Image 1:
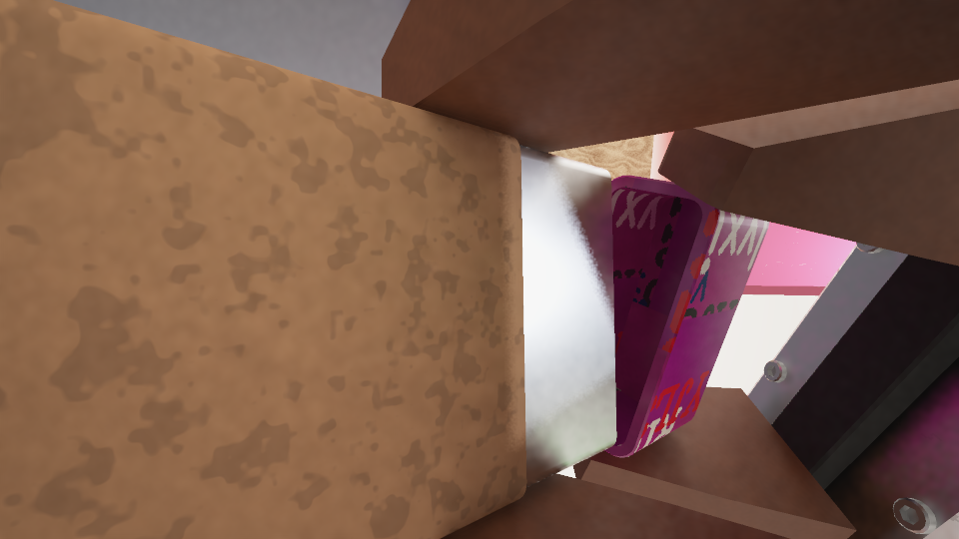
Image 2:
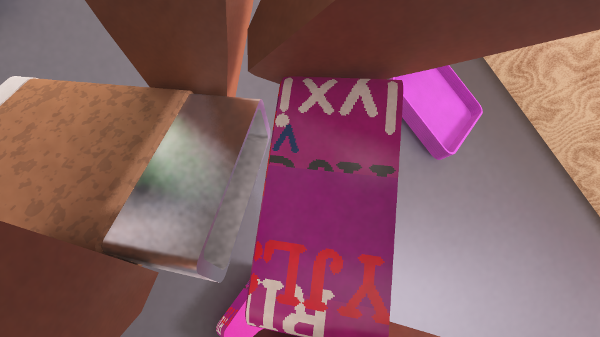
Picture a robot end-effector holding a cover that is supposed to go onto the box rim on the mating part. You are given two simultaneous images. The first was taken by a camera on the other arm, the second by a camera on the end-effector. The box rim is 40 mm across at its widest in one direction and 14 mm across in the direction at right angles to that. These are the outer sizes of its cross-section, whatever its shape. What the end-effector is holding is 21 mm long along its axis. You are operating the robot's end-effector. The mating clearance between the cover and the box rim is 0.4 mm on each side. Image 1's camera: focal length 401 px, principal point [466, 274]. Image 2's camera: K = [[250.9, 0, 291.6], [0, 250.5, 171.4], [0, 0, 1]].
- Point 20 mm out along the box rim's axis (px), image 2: [334, 196]
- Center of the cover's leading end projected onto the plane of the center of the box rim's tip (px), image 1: [586, 323]
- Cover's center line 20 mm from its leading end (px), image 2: [379, 206]
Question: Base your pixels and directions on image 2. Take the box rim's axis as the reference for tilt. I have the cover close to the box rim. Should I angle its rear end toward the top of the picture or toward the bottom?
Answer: Bottom
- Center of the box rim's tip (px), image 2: [243, 183]
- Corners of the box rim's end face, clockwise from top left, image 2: [261, 95], [271, 133], [222, 284], [193, 272]
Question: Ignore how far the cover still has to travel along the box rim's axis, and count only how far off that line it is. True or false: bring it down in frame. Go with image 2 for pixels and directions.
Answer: False
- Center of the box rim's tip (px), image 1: [572, 305]
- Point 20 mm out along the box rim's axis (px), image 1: [639, 300]
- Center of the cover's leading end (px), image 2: [275, 193]
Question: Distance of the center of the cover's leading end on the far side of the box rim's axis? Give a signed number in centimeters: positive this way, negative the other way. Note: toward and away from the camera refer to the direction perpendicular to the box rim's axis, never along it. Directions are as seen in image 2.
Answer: -0.32
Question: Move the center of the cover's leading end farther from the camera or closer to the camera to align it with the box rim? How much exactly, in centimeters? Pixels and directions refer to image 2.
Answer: Farther, 0.32 cm
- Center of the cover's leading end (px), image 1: [617, 319]
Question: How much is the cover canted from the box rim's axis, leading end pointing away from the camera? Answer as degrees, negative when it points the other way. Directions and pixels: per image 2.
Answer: 0
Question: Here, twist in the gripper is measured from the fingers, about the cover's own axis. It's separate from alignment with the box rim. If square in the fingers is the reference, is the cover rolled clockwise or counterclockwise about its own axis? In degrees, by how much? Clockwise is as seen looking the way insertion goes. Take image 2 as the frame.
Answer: Clockwise, 10°
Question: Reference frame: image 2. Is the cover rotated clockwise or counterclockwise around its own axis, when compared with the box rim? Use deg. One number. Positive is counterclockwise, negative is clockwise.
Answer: 20
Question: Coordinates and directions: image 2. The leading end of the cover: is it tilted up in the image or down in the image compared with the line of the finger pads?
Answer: Up
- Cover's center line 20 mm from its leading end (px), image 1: [675, 308]
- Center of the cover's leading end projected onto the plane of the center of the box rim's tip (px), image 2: [236, 187]
